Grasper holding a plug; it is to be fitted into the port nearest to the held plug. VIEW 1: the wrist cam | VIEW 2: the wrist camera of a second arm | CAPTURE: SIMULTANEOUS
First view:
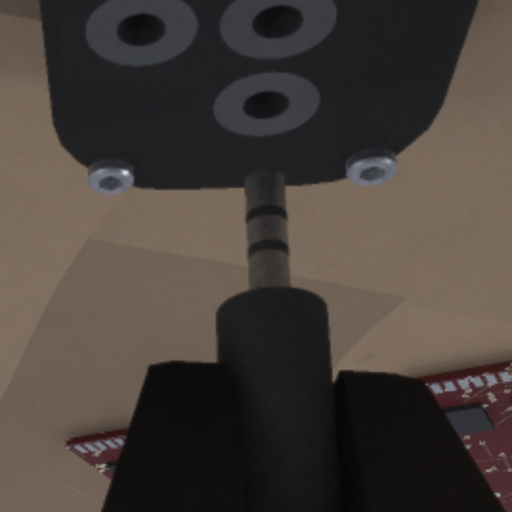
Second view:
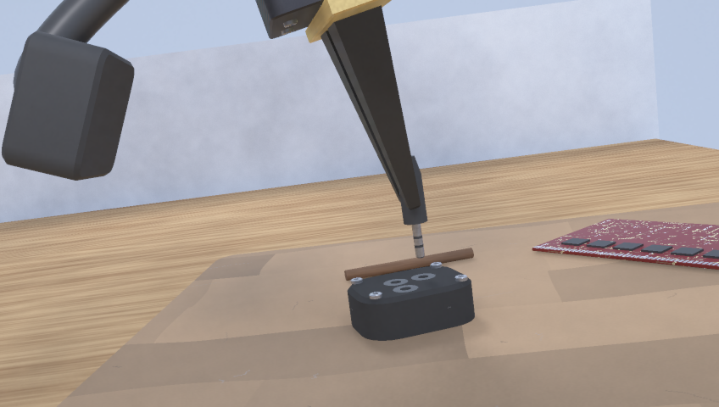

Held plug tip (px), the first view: (264, 176)
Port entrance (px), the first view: (266, 104)
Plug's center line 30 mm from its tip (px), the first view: (279, 488)
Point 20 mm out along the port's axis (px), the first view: (274, 297)
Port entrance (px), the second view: (423, 276)
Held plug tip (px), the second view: (420, 257)
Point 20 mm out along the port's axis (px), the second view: (417, 226)
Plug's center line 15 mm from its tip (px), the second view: (415, 219)
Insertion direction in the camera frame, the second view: [0.13, 0.98, 0.16]
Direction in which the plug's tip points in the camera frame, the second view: [0.15, 0.98, 0.16]
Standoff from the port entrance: 7.9 mm
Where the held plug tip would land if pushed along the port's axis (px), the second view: (422, 277)
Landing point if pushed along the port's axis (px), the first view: (261, 103)
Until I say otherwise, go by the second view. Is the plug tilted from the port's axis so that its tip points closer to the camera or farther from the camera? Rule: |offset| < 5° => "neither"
neither
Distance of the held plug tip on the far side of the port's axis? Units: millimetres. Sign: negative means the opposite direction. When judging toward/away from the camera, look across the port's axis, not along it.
-0.5
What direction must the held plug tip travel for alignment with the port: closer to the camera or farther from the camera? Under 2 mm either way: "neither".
neither
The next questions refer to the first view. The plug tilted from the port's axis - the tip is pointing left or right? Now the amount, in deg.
0°
